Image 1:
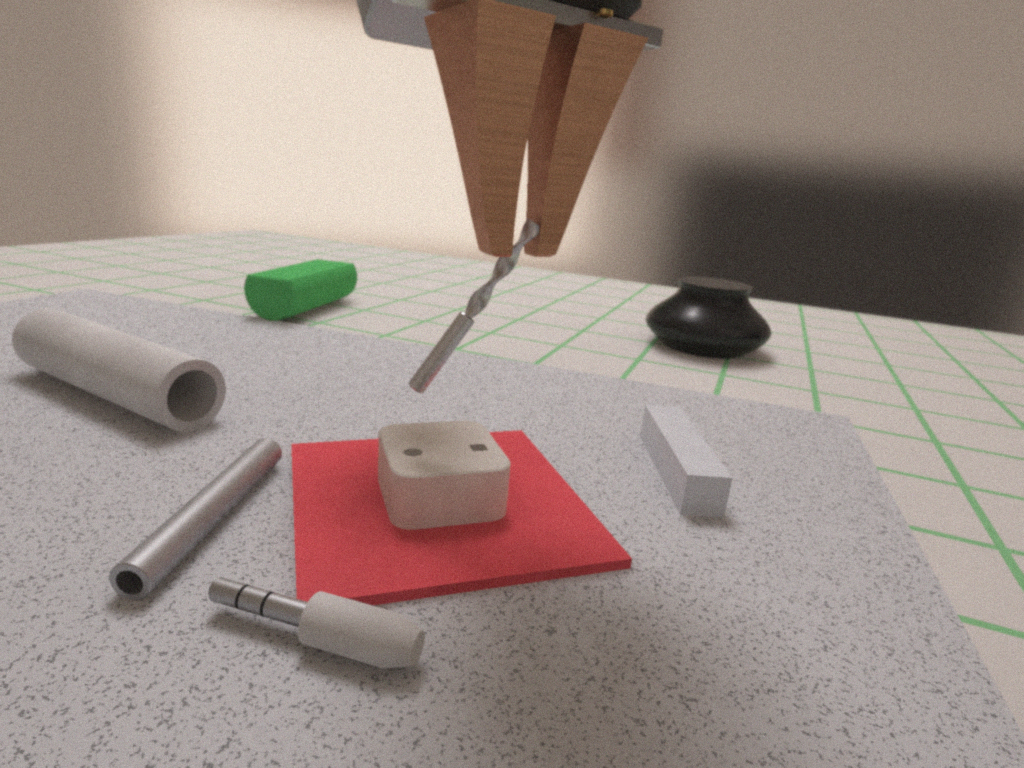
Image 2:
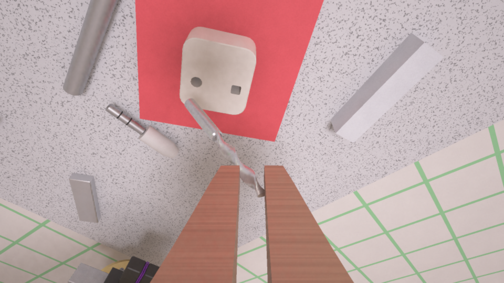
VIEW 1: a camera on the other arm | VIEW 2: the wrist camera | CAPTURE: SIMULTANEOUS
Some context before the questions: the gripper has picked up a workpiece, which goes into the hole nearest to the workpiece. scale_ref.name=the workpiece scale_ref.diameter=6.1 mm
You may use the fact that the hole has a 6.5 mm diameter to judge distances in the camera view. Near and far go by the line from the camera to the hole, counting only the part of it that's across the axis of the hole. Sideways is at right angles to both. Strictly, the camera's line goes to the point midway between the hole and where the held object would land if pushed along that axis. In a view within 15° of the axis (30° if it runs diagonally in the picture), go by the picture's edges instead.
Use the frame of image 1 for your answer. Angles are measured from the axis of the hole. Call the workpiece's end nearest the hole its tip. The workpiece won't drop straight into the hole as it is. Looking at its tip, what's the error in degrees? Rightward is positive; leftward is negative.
-33.3°
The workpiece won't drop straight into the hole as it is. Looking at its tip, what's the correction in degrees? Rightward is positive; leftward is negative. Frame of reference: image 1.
+33.3°
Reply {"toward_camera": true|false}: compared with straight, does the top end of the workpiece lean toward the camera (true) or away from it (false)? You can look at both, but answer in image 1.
{"toward_camera": false}
